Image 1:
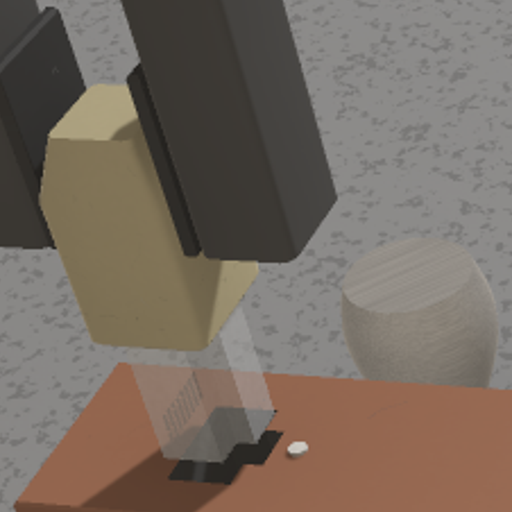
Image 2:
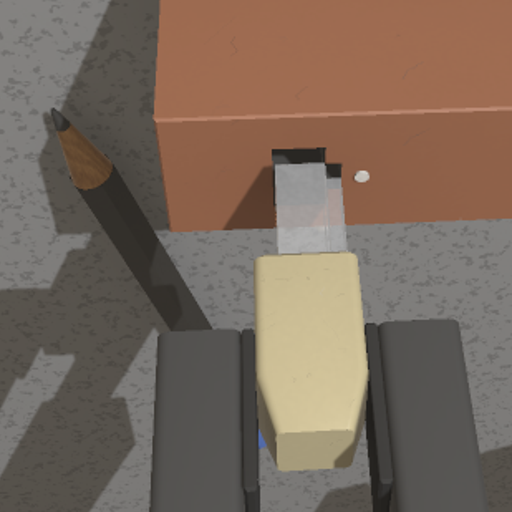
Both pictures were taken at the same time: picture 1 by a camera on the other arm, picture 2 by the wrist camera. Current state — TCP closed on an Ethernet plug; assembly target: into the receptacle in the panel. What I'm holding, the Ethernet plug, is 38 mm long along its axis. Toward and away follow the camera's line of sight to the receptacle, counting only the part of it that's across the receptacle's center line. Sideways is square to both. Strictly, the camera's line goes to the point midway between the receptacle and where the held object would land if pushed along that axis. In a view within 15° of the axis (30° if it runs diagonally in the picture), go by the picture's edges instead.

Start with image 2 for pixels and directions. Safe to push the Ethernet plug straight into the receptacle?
Yes. It's lined up and straight, so slide it straight in.
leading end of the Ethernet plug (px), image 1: x=217, y=426
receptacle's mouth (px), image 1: x=223, y=444
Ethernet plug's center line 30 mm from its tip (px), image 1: x=133, y=181
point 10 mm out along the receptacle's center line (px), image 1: x=196, y=368
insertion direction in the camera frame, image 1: [0.10, 0.75, 0.65]
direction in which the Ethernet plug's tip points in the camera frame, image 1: [0.10, 0.75, 0.65]
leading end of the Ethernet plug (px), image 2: x=299, y=189
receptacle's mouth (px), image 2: x=299, y=177
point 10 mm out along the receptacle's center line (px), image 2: x=302, y=236
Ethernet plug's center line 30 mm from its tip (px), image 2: x=311, y=390
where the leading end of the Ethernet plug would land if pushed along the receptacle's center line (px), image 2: x=299, y=176
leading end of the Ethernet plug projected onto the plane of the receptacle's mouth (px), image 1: x=223, y=443
